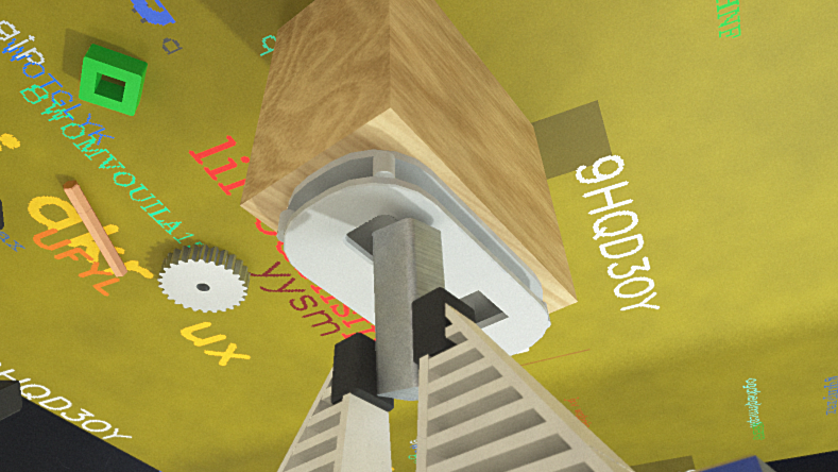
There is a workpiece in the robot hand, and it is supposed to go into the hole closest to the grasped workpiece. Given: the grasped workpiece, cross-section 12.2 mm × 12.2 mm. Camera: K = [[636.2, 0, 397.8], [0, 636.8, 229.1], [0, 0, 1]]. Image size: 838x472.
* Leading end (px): (406, 232)
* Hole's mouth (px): (381, 241)
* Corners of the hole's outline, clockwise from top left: (340, 238), (385, 213), (421, 244), (377, 267)
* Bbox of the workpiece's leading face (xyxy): [369, 216, 444, 247]
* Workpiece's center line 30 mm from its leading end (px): (413, 364)
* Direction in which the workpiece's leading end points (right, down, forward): [-0.04, -0.91, 0.41]
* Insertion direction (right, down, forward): [-0.01, -0.73, 0.68]
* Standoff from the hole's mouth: 2.6 mm
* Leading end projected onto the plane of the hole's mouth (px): (406, 224)
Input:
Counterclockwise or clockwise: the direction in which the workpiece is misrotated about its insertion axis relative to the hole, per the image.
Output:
counterclockwise
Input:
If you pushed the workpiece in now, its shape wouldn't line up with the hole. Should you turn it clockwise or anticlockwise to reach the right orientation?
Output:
Turn it clockwise.
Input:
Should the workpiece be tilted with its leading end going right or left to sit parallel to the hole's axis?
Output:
Right
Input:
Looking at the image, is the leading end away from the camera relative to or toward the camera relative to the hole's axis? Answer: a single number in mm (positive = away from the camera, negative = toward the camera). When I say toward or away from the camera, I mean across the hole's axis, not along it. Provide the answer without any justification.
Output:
-5.8
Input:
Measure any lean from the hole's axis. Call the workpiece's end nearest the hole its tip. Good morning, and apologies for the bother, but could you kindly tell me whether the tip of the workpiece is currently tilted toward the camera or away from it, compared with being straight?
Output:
Toward
